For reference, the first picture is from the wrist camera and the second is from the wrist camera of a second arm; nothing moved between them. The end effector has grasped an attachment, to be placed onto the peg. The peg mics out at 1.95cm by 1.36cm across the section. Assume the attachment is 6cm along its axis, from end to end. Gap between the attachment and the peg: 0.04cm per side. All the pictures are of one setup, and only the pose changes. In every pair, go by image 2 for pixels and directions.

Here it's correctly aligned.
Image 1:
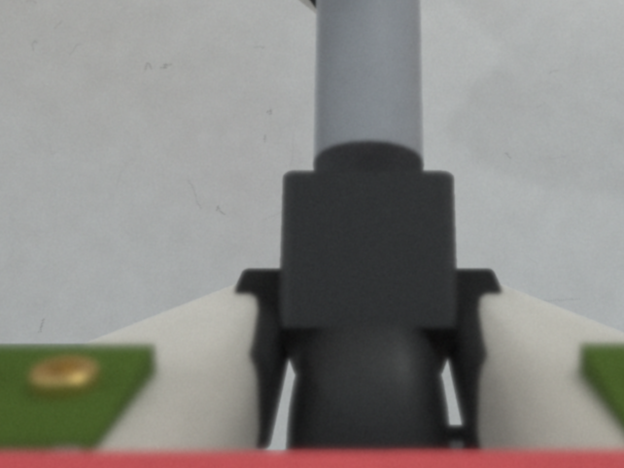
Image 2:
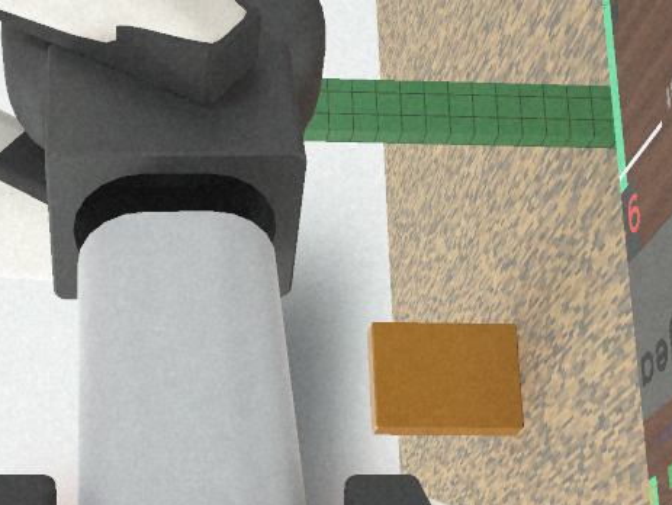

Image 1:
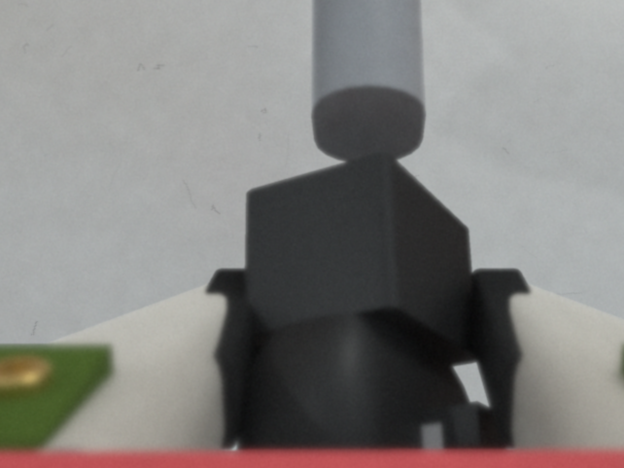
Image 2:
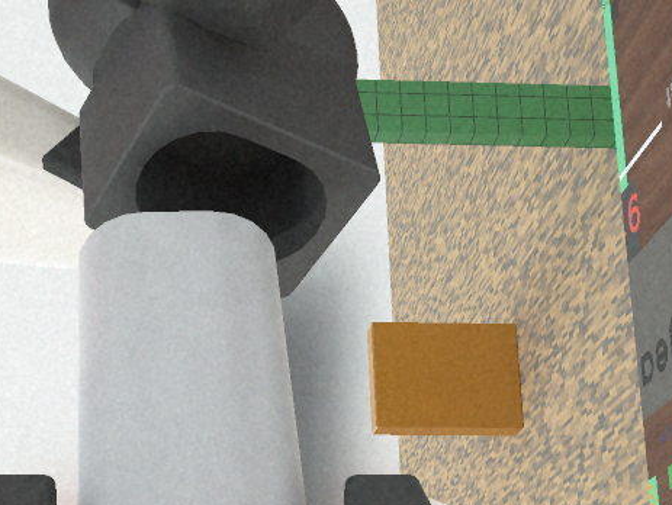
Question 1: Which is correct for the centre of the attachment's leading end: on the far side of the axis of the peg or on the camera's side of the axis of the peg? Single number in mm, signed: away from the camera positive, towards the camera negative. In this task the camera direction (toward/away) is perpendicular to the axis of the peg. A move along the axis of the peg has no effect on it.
-0.2
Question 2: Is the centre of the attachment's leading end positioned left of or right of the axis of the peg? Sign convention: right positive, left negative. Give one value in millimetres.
6.0
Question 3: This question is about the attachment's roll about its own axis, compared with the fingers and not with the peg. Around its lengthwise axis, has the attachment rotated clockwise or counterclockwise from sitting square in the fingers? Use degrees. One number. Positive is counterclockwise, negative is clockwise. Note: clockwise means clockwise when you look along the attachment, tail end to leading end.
28
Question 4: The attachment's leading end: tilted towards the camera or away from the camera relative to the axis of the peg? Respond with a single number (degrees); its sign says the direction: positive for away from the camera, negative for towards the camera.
-1

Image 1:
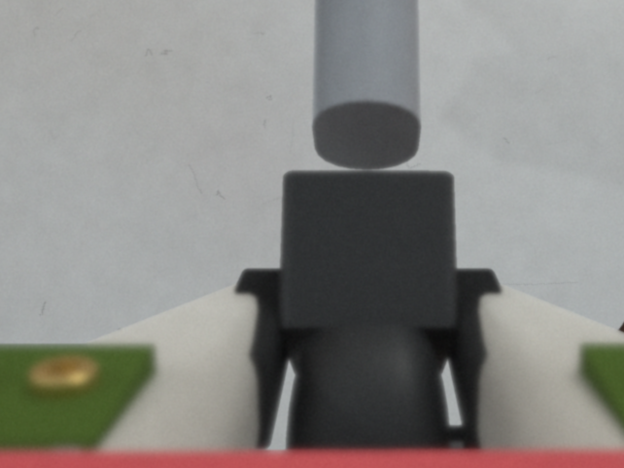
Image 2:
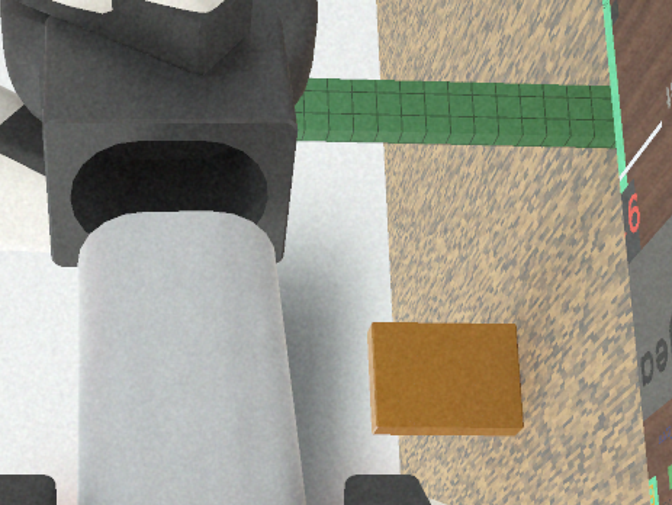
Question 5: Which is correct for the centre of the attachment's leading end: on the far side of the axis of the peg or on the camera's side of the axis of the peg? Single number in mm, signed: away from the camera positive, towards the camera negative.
0.2
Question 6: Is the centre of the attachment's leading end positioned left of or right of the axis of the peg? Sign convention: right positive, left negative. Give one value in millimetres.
-0.3
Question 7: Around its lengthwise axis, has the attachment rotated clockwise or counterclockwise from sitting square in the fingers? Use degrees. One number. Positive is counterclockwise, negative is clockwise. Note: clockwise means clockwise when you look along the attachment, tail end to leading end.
0
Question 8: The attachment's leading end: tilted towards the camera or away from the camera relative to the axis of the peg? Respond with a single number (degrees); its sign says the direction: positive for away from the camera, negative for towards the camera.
0

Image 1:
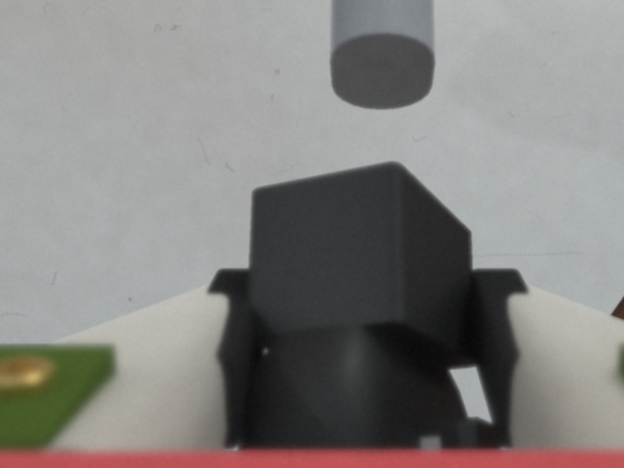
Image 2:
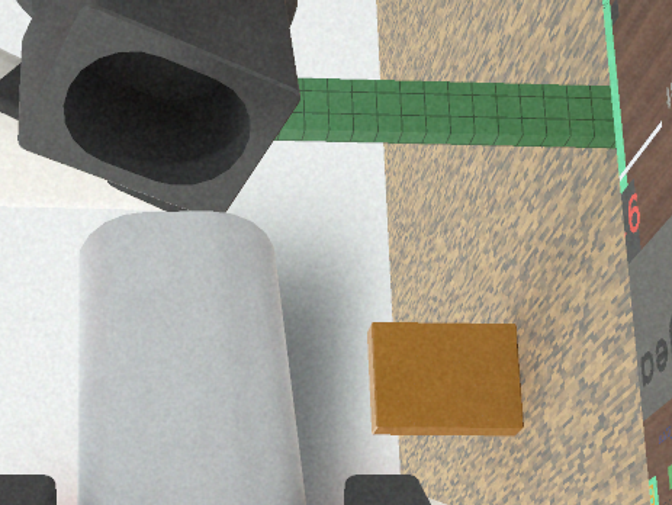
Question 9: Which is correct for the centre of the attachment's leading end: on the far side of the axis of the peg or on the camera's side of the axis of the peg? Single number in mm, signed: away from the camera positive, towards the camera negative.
-2.0
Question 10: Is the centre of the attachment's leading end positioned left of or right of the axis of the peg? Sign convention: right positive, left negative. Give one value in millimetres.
-1.1
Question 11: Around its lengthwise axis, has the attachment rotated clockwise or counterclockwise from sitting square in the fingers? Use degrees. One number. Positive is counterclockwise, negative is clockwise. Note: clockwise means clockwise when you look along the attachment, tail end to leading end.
25
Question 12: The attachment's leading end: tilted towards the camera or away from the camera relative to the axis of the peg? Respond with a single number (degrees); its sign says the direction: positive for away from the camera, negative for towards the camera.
0

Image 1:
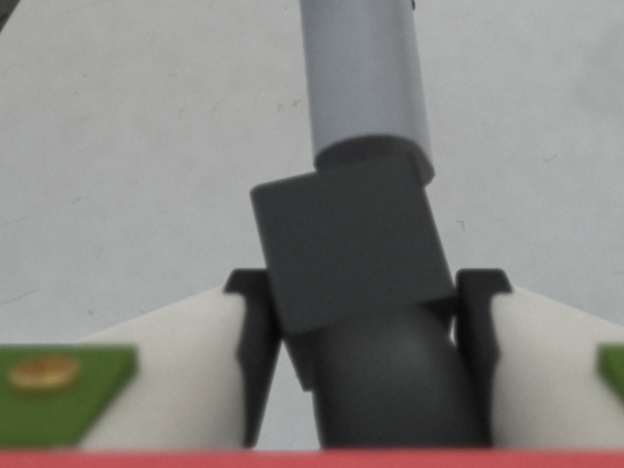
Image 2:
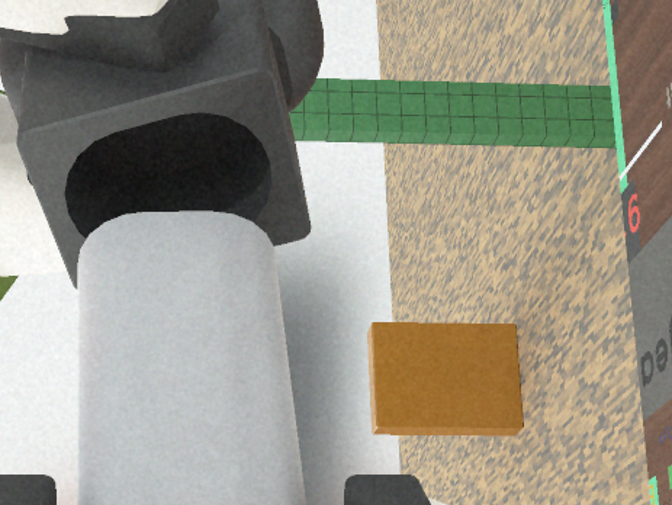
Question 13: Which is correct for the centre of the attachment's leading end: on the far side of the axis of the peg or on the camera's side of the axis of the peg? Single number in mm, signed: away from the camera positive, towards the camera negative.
-5.3
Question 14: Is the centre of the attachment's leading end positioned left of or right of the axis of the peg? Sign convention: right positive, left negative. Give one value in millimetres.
-0.4
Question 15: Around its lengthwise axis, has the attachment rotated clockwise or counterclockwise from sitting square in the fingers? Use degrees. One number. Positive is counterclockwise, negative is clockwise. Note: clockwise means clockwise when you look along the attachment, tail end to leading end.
2
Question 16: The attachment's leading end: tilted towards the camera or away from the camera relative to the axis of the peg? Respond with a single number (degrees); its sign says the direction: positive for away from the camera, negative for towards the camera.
-9
